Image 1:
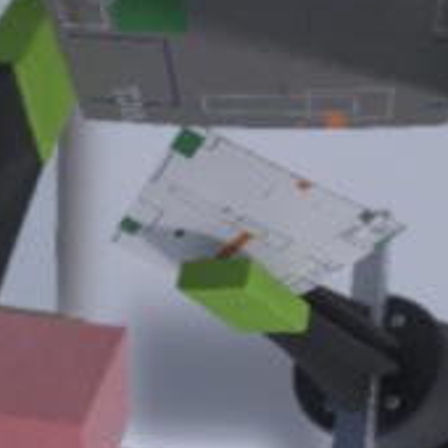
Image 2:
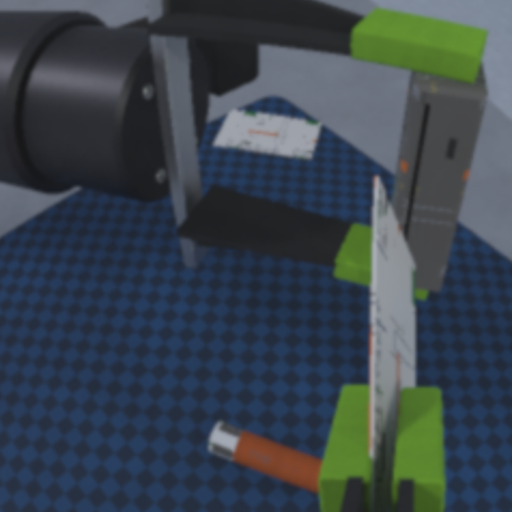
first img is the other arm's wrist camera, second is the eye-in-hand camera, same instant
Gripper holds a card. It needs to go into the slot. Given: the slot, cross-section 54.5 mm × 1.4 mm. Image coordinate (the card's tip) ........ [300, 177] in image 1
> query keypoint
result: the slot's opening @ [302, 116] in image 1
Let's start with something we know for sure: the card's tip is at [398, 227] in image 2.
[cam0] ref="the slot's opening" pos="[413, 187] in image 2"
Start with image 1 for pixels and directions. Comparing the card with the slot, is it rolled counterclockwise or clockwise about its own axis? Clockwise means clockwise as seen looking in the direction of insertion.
counterclockwise
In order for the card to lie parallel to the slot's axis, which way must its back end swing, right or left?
right
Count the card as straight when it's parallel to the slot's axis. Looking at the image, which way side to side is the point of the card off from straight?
Right
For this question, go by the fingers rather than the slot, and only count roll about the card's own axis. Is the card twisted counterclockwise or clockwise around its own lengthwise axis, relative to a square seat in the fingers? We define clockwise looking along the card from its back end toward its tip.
counterclockwise
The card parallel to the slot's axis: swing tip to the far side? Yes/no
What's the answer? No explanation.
yes
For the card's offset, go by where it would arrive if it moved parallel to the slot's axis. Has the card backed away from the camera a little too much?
No
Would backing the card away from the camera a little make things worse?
No
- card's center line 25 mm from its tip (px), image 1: [257, 217]
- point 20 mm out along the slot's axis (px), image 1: [303, 169]
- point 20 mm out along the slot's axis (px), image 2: [411, 232]
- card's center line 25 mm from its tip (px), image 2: [397, 318]
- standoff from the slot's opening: 17.9 mm
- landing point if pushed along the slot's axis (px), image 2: [401, 187]
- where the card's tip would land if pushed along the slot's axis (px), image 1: [299, 130]
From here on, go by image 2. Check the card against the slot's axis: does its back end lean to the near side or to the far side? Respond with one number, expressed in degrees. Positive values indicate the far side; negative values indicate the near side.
24.9
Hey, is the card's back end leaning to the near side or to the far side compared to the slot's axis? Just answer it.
far side
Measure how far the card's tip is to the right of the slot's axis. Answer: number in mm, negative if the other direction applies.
-3.5
